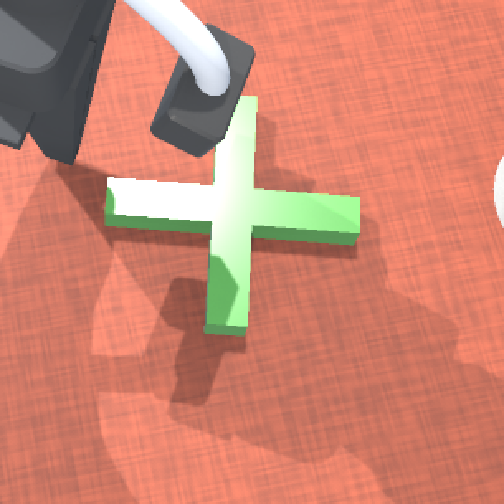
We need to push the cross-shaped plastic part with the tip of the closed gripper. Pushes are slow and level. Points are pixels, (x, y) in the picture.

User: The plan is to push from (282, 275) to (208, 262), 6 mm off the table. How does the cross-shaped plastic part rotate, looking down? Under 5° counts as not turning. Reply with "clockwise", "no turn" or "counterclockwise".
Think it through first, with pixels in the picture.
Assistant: In the picture, it goes mostly left.
The center of mass is at (231, 211).
The push's line passes below the center of mass.
Pushing left, below the center of mass, turns it clockwise.
Answer: clockwise
